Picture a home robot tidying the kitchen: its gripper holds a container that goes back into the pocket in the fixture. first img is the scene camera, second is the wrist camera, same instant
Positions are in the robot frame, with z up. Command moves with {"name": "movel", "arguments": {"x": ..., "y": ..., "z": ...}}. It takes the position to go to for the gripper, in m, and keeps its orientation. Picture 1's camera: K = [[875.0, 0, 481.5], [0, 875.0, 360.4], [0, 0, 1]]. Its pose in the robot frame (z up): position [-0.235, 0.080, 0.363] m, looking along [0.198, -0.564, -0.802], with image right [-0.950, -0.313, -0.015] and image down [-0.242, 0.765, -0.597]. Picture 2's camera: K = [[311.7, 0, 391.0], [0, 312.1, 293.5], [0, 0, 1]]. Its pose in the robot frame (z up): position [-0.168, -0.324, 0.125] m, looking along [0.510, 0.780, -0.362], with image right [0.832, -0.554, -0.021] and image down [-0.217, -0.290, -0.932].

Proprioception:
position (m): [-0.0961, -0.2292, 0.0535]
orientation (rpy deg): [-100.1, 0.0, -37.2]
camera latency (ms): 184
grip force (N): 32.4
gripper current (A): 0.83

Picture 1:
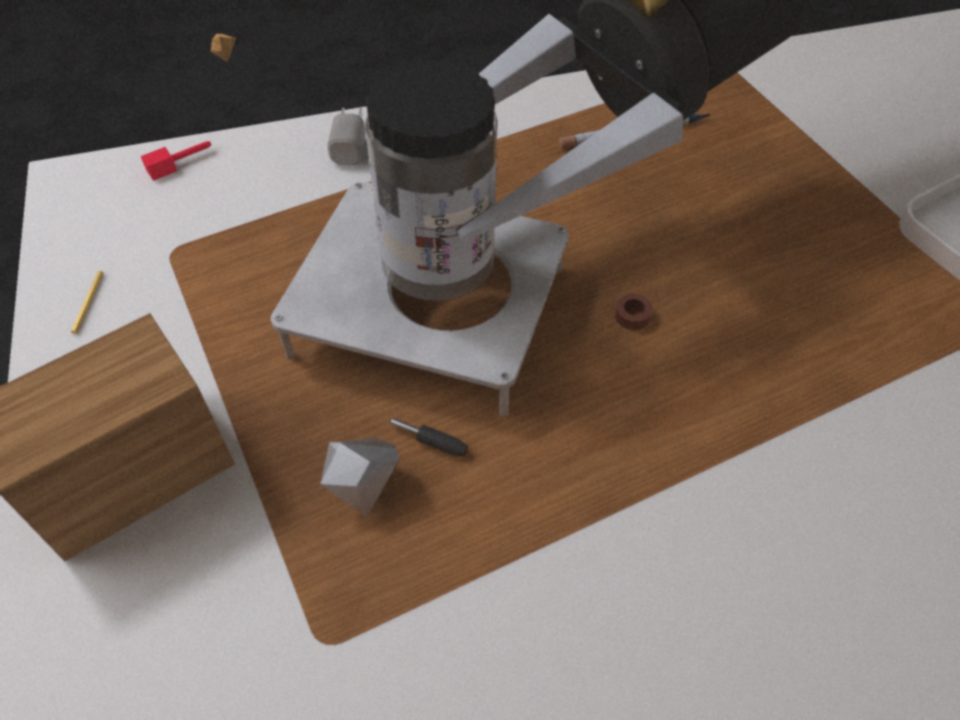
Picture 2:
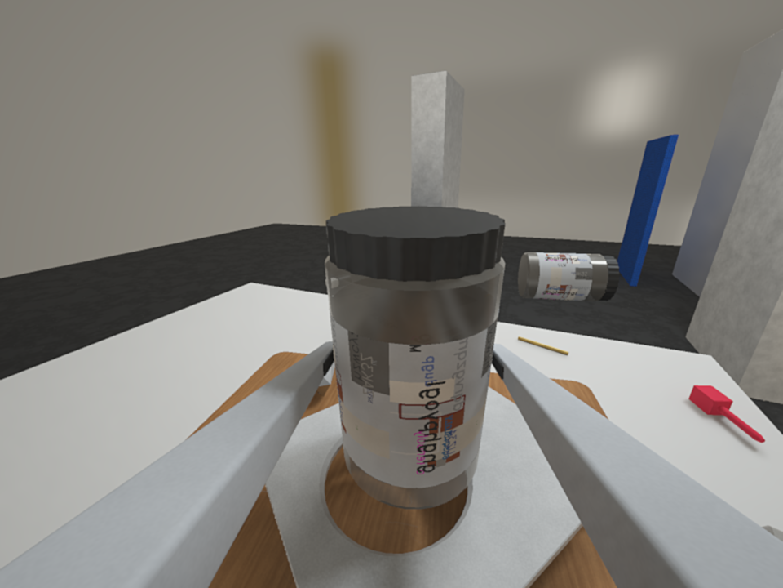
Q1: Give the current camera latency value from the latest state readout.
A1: 184 ms
